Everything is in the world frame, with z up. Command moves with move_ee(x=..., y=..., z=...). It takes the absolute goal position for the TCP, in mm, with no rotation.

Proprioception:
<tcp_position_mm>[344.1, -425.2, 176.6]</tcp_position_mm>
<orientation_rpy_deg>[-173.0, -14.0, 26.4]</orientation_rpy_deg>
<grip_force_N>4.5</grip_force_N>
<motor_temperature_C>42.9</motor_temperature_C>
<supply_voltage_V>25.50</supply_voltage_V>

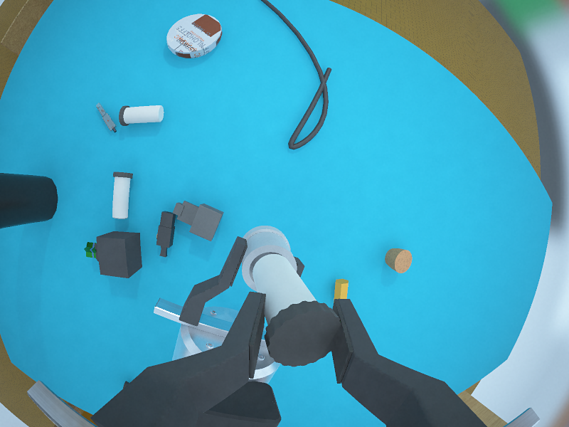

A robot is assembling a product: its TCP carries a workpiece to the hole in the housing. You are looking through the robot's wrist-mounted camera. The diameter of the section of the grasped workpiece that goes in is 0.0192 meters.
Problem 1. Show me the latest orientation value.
[-173.0, -14.0, 26.4]
